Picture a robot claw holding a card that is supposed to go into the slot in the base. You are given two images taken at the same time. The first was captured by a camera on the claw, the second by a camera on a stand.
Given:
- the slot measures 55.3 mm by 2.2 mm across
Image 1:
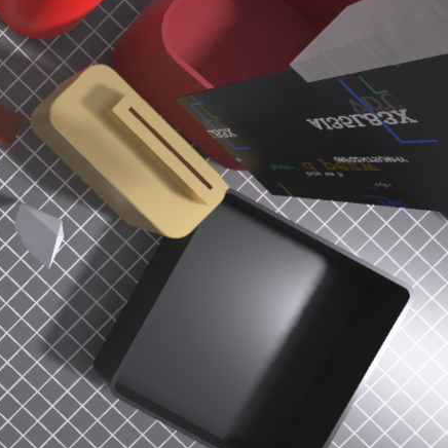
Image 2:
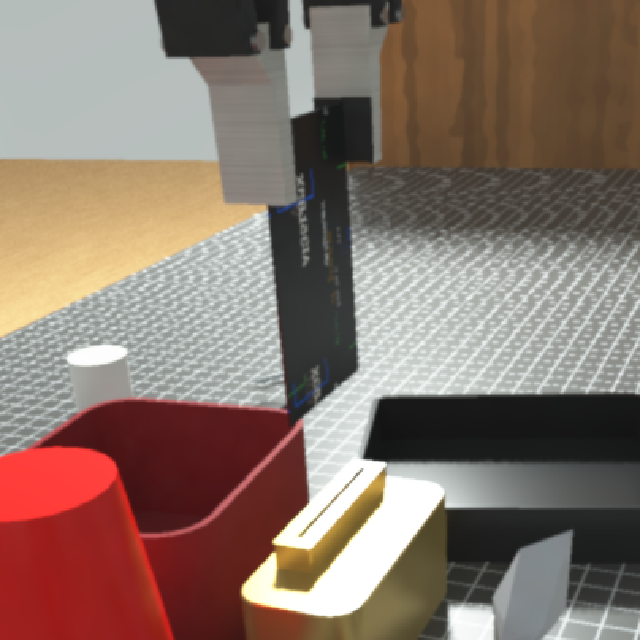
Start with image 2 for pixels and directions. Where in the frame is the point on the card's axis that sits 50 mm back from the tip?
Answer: [313, 240]
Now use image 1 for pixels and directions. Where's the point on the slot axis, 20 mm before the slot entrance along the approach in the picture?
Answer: [196, 147]
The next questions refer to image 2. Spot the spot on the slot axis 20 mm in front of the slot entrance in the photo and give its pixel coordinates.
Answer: [329, 446]
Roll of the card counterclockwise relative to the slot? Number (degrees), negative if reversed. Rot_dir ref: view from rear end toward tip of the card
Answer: 0
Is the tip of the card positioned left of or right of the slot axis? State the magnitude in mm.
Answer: Right, 0.2 mm
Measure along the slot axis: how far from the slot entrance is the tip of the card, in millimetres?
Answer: 37.4 mm
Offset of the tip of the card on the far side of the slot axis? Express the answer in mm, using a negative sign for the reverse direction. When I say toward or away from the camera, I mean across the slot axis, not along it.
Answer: 0.2
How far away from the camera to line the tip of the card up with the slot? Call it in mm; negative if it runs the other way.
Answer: -0.2
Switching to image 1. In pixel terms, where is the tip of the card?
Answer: [224, 146]
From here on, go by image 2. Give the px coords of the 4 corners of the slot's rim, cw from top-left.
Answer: [360, 467], [366, 468], [301, 537], [295, 536]
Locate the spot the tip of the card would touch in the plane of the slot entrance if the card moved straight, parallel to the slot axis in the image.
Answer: [333, 500]
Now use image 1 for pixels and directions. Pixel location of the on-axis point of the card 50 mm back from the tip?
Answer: [348, 140]
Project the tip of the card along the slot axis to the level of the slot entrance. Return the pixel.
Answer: [170, 148]
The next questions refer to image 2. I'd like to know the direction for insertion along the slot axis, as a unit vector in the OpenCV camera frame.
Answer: [0.06, 0.88, 0.48]
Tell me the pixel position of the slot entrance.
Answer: [333, 500]
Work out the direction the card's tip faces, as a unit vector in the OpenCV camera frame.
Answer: [0.06, 0.88, 0.47]
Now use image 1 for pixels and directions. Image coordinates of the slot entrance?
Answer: [170, 148]
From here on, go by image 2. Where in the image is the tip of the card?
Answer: [326, 397]
